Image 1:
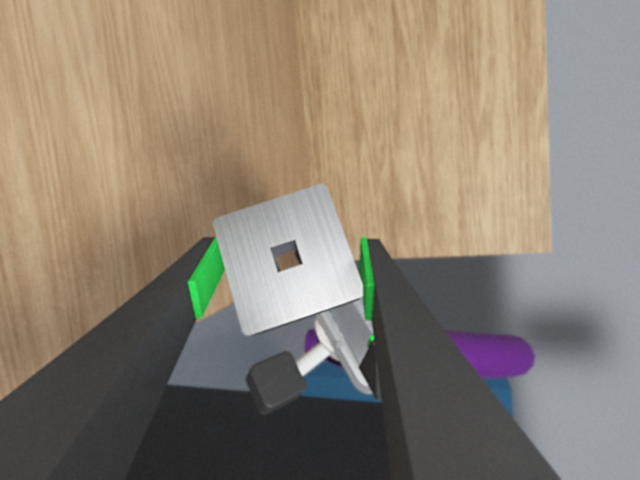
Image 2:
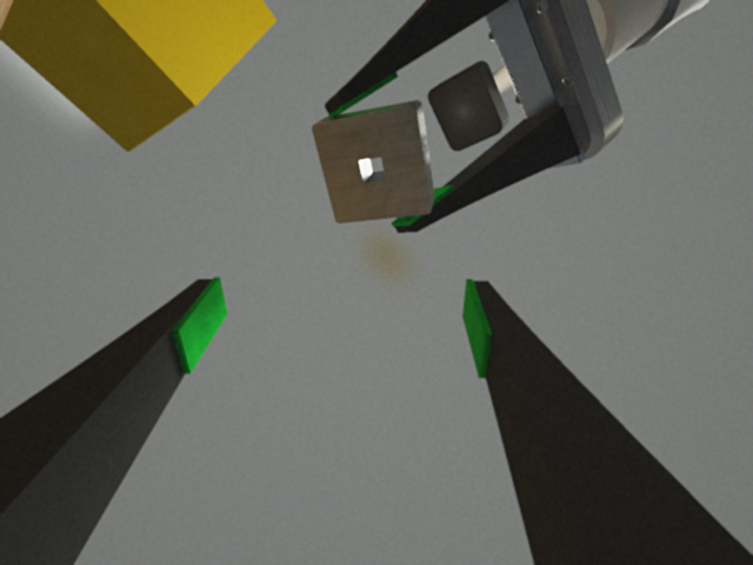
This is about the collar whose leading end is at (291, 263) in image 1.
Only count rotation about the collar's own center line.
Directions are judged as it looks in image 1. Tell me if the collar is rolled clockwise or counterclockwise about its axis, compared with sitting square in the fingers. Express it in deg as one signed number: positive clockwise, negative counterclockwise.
-19
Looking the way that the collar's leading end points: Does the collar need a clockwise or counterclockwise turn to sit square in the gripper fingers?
clockwise
